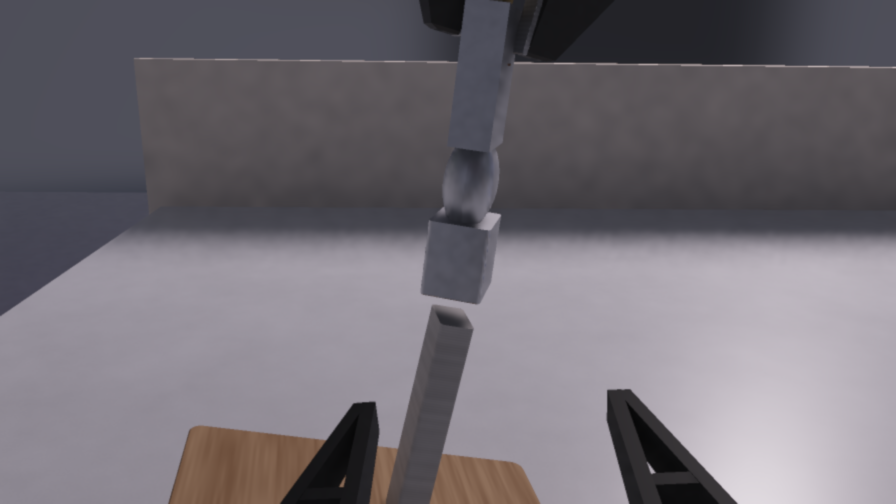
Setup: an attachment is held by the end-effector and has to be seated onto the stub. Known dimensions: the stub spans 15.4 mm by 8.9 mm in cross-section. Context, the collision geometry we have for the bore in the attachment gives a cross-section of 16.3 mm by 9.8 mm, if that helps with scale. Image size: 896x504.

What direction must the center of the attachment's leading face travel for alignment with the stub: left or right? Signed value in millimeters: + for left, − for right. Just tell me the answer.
-0.6
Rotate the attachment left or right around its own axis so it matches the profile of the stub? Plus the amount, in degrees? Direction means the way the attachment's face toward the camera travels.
Right, 21 degrees
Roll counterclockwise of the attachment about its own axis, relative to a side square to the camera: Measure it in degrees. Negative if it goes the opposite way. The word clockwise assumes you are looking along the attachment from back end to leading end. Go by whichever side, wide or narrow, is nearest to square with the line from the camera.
-8
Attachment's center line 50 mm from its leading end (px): (483, 91)
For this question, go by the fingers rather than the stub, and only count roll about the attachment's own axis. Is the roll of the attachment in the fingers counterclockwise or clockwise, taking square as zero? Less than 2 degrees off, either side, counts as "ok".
Clockwise
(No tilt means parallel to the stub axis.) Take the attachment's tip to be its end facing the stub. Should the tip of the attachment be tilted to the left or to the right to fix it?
The tip should be tilted to the left.
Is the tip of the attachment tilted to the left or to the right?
The tip is tilted to the right.
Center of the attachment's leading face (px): (457, 288)
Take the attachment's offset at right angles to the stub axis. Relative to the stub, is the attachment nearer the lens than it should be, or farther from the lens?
Farther
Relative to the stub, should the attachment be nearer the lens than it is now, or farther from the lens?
Nearer
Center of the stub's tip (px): (452, 316)
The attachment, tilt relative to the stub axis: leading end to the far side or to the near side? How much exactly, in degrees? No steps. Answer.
Far side, 1 degree
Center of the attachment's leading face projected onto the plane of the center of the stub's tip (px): (450, 314)
